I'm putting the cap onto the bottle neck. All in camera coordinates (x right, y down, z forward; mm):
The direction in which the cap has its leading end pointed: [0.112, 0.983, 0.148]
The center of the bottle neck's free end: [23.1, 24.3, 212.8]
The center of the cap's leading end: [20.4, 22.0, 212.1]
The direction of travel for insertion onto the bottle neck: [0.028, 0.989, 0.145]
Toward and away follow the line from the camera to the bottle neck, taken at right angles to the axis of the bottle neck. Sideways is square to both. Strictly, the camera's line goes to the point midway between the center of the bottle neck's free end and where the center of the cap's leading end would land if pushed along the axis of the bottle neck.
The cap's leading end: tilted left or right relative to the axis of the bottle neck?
Right

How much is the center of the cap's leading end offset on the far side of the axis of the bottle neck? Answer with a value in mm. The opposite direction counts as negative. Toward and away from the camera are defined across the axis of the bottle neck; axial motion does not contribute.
-1

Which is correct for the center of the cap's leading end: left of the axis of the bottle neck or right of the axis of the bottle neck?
Left

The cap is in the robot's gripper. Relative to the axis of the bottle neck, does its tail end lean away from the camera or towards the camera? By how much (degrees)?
1° towards
